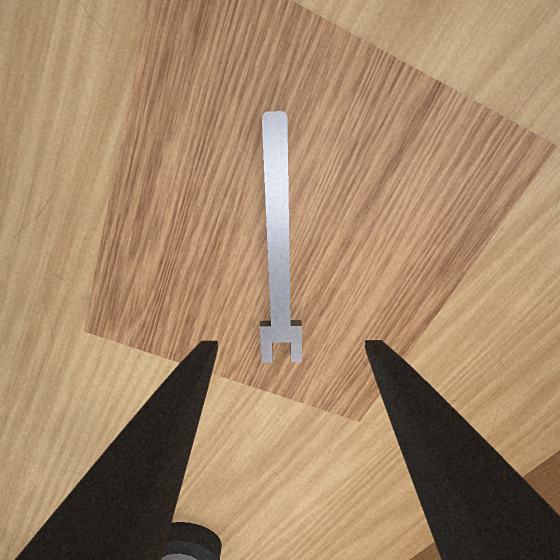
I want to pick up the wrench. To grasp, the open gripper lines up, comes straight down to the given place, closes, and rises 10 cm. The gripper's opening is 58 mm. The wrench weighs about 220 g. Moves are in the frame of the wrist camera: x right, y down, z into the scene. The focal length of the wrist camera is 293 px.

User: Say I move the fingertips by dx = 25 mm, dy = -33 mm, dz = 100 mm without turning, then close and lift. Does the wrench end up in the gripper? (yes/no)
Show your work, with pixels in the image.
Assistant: Open fingertips: [280, 269] and [359, 268]
Their height above the table: 4 mm
Way in: a finger hits the wrench at [280, 269].
Answer: no

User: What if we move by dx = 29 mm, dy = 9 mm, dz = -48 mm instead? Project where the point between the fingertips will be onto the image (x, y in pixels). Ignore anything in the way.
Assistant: [426, 428]

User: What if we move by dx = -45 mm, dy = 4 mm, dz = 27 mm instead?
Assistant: [197, 339]

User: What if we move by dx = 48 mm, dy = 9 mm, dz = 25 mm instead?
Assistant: [389, 351]

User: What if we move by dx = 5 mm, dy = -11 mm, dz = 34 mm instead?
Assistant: [298, 307]

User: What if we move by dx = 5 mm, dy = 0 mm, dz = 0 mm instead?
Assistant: [303, 343]

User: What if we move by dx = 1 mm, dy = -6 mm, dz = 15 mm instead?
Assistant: [291, 322]

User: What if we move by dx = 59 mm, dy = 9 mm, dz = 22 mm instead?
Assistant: [414, 353]
